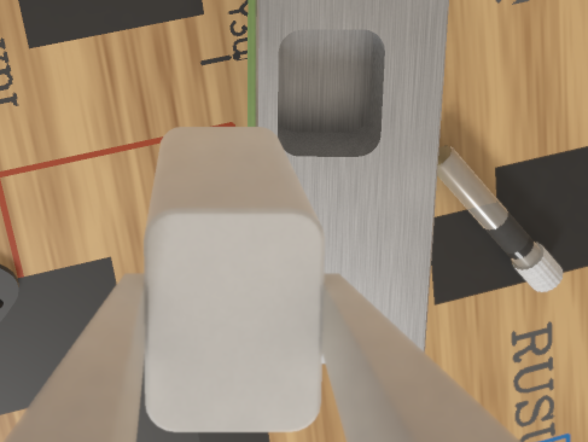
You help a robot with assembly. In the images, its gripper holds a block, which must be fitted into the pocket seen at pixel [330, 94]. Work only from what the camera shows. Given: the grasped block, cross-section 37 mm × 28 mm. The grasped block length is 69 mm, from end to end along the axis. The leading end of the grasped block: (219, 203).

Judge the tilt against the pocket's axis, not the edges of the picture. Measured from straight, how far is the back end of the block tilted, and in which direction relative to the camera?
7°, toward the camera
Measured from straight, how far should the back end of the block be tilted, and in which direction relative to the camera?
7°, away from the camera
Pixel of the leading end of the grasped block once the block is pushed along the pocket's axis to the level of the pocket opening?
(225, 108)
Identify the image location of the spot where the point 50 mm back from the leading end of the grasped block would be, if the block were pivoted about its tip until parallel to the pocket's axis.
(213, 316)
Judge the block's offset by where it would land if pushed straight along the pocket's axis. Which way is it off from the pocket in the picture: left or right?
Left
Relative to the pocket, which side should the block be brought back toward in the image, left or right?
Right
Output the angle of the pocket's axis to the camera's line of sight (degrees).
17°
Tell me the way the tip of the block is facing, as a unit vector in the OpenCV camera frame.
[0.00, -0.15, 0.99]
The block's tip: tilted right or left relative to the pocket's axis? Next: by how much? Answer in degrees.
Left, 4°
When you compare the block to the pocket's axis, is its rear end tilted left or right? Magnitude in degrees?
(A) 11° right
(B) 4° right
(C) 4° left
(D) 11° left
B
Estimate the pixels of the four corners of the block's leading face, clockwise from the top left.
(162, 129), (277, 129), (275, 275), (163, 275)
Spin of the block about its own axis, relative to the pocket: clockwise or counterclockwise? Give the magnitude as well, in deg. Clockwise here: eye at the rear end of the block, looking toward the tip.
Clockwise, 1°
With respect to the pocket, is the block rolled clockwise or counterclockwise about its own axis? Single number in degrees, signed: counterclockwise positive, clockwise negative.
-1
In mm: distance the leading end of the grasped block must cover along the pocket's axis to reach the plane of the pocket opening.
75 mm
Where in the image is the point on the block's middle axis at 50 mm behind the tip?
(228, 280)
